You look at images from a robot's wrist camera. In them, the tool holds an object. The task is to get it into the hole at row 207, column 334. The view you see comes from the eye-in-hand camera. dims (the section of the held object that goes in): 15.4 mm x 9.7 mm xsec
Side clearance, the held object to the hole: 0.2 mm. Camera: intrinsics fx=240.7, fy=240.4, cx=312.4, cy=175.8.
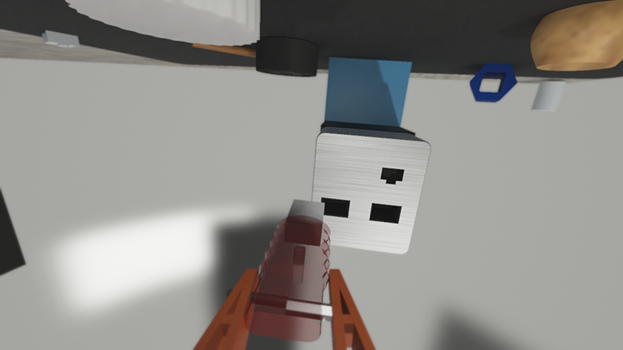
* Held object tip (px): (308, 209)
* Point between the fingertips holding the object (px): (293, 277)
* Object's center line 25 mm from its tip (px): (302, 237)
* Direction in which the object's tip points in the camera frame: [0.09, -0.34, 0.94]
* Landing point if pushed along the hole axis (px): (313, 192)
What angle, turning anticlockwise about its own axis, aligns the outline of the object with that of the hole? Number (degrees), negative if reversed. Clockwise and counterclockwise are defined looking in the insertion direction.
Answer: 1
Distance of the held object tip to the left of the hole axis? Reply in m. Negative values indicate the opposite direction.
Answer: 0.0140
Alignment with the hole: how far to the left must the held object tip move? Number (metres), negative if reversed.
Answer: -0.0140
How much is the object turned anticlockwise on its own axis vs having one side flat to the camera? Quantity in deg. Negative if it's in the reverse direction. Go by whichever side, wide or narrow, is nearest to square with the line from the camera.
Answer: 7
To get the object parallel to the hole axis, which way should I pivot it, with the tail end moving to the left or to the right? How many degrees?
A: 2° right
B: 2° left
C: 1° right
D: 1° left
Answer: B
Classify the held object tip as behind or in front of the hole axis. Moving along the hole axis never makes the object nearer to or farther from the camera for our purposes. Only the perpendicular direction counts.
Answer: In front
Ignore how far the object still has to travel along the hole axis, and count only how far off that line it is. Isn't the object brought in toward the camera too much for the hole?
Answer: Yes
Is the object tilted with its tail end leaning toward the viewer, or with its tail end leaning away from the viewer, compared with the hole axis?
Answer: Away
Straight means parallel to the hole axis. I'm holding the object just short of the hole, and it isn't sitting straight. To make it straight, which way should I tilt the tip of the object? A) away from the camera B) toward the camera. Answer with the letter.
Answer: A
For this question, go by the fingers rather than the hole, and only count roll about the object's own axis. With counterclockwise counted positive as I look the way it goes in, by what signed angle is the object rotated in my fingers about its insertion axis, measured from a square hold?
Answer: -5°
